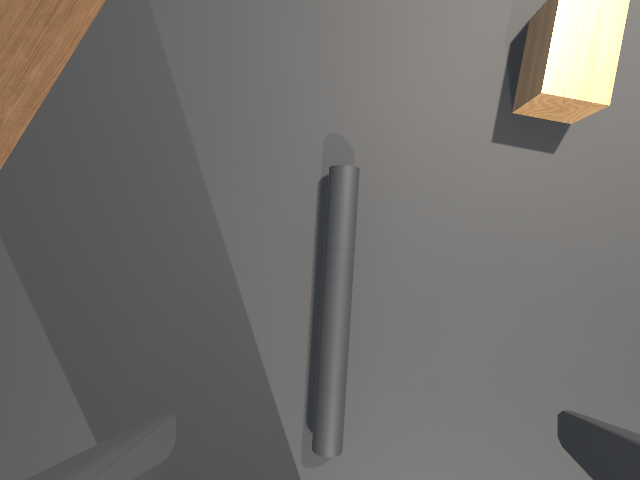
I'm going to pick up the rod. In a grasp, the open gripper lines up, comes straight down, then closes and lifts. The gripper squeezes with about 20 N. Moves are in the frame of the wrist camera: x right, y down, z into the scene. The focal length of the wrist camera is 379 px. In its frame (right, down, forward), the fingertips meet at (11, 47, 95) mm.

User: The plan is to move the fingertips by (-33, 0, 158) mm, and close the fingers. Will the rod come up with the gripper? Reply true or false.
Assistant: true

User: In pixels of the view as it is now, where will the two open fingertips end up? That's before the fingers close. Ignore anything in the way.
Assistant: (216, 310) and (359, 309)

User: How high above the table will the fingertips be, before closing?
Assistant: 10 mm
